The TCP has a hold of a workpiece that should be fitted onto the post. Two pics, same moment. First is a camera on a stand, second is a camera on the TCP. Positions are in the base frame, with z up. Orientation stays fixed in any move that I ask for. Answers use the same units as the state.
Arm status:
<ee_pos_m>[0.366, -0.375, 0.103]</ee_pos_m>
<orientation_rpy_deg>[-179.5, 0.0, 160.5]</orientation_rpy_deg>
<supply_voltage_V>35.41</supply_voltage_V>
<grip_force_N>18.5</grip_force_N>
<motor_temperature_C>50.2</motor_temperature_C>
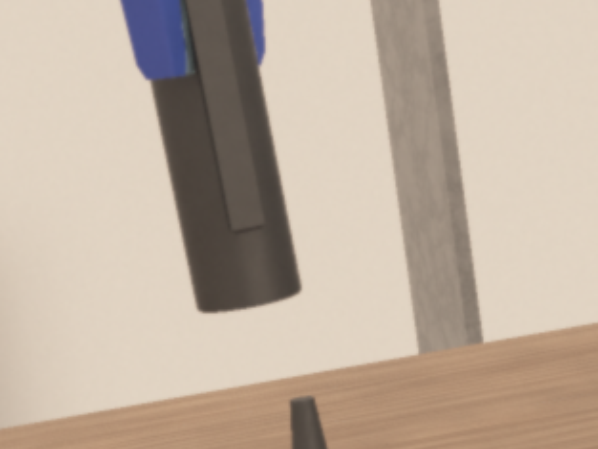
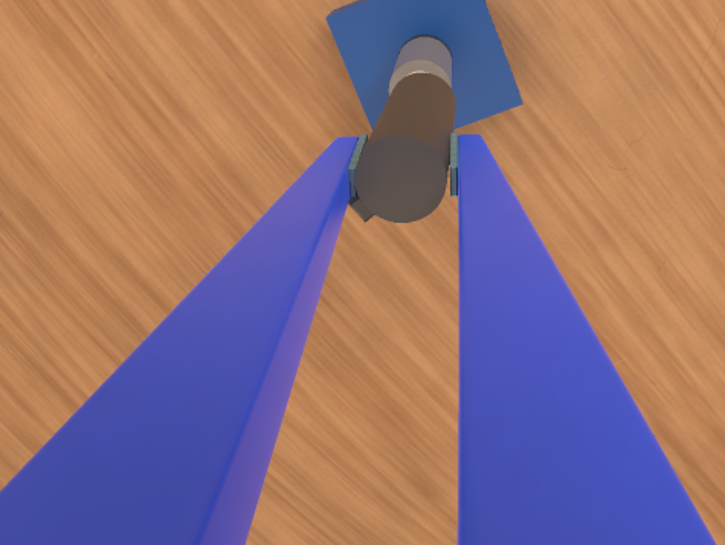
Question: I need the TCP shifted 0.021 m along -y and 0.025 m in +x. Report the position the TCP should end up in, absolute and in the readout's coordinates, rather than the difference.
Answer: [0.391, -0.396, 0.103]
